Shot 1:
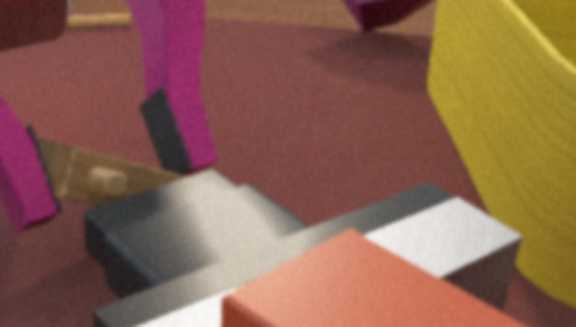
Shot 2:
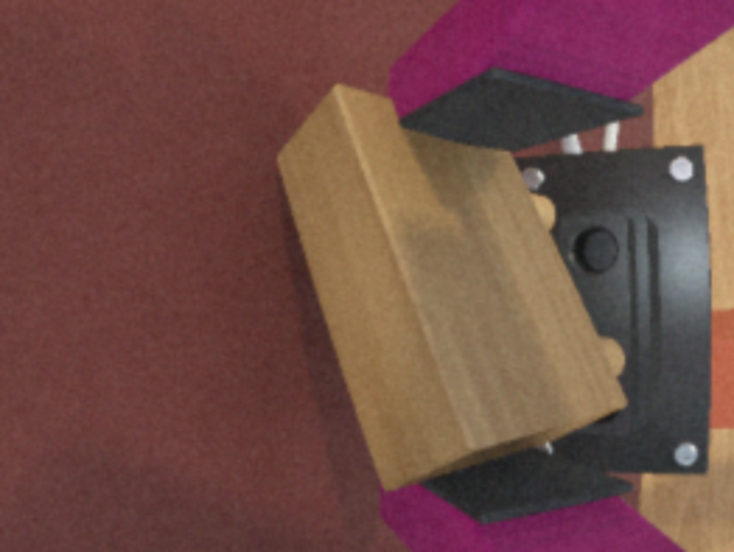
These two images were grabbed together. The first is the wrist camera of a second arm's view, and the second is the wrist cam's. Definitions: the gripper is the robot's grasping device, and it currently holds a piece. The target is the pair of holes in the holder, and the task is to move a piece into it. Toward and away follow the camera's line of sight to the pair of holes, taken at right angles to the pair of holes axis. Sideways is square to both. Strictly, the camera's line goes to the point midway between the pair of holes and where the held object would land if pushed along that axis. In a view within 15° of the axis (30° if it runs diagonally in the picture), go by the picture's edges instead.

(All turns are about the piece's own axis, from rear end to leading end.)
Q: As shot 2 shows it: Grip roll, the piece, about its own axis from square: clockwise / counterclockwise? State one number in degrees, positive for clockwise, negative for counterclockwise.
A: -30
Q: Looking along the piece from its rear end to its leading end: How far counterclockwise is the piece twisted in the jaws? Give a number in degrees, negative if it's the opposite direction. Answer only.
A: 30
